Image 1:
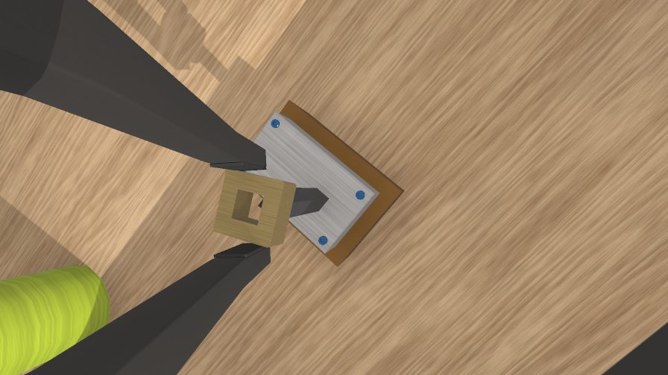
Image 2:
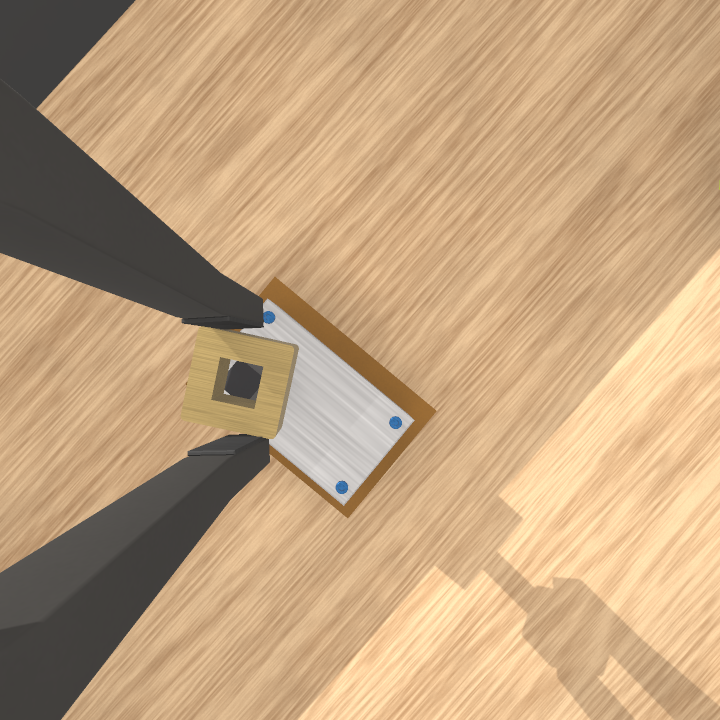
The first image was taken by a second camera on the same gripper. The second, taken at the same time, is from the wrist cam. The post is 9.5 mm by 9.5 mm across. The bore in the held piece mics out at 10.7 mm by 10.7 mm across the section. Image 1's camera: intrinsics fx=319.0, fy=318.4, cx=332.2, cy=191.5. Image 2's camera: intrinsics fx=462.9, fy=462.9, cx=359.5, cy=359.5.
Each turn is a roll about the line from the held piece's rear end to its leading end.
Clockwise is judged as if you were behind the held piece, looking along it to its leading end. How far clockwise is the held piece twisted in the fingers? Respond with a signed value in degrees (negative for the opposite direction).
15
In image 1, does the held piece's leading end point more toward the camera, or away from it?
Away
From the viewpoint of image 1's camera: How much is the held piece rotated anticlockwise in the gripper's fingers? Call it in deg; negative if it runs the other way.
-15
